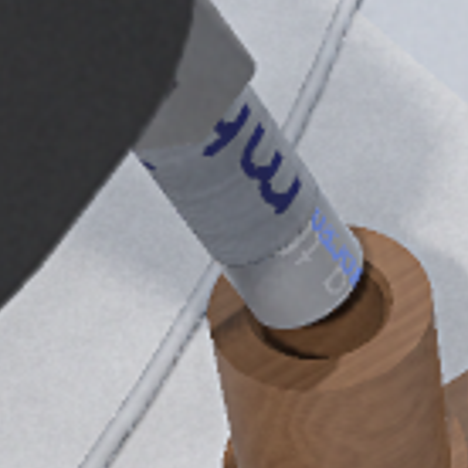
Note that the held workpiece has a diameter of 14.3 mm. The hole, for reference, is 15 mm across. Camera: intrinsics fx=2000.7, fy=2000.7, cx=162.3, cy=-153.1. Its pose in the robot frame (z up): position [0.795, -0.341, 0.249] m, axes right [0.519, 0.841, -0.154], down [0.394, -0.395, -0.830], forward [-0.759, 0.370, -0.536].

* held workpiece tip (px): [307, 279]
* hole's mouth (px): [319, 303]
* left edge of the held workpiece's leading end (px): [252, 305]
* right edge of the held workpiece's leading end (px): [363, 254]
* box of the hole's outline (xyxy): [254, 256, 384, 353]
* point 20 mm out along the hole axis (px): [298, 173]
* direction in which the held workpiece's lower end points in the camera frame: [0.50, 0.74, 0.45]
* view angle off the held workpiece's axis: 51 degrees
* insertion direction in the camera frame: [0.15, 0.83, 0.54]
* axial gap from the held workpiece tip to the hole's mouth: 0.45 cm
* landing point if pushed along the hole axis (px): [312, 308]
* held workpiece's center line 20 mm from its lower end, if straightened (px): [286, 146]
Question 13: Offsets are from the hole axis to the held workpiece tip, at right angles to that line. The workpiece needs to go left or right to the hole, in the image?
Right
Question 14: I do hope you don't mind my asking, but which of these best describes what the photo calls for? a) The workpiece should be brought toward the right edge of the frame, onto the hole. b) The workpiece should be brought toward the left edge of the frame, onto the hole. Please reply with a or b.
a
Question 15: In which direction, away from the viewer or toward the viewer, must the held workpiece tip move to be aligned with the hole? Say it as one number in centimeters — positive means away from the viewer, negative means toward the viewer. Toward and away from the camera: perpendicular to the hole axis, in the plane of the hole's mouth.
+0.05
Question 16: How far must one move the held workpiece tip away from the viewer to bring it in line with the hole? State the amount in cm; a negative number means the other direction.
+0.05
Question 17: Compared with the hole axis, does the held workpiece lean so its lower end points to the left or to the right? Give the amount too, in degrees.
right, 21 degrees
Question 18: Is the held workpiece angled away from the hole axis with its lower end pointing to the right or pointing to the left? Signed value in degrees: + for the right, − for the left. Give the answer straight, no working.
+21
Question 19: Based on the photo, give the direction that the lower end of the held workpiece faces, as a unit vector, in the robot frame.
[0.21, 0.29, -0.93]
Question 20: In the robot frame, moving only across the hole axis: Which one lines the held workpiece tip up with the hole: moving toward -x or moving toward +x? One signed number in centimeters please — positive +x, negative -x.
0.00
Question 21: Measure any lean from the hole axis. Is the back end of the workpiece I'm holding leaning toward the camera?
No.
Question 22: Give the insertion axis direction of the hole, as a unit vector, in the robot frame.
[0.00, 0.00, -1.00]
